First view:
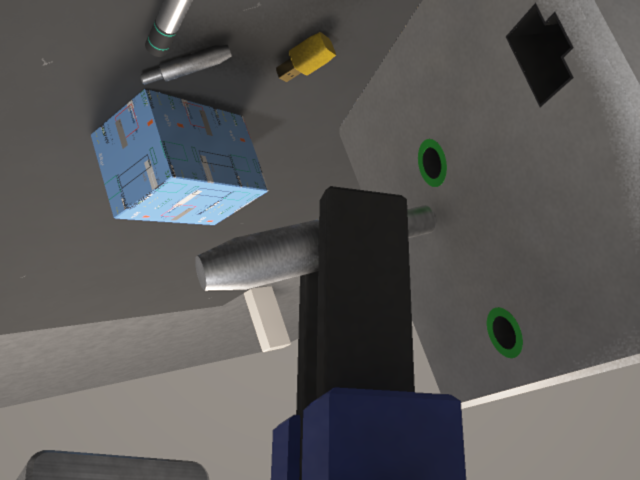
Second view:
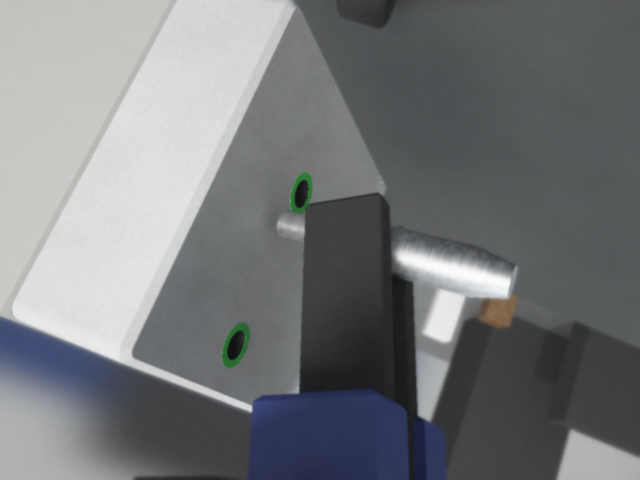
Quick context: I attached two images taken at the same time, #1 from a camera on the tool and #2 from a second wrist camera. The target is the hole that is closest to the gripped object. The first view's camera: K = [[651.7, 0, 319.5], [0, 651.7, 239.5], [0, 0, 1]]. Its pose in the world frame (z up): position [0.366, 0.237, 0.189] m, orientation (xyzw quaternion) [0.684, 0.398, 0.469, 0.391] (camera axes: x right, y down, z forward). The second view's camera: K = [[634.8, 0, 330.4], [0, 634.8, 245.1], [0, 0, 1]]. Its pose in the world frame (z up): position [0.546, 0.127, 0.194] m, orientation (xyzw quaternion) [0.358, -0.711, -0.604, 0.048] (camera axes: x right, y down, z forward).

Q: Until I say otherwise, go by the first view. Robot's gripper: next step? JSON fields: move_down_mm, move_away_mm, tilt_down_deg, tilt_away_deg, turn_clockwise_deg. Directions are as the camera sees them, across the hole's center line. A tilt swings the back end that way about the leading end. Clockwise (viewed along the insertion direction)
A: {"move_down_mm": -10.3, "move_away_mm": -2.4, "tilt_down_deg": 0, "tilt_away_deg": 0, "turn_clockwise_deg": 0}
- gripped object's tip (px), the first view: (430, 218)
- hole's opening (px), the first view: (431, 163)
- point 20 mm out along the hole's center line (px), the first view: (339, 181)
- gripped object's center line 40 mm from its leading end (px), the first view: (236, 264)
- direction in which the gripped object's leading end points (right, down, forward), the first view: [0.89, -0.21, 0.40]
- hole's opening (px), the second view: (301, 193)
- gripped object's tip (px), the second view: (281, 222)
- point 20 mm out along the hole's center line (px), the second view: (388, 214)
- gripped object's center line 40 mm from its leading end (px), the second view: (476, 272)
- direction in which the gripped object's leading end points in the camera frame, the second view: [-0.88, -0.24, 0.40]
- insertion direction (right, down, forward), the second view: [-0.88, -0.24, 0.41]
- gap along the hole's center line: 1 mm
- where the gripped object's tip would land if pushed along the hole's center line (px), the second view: (275, 220)
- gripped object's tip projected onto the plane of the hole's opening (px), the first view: (436, 216)
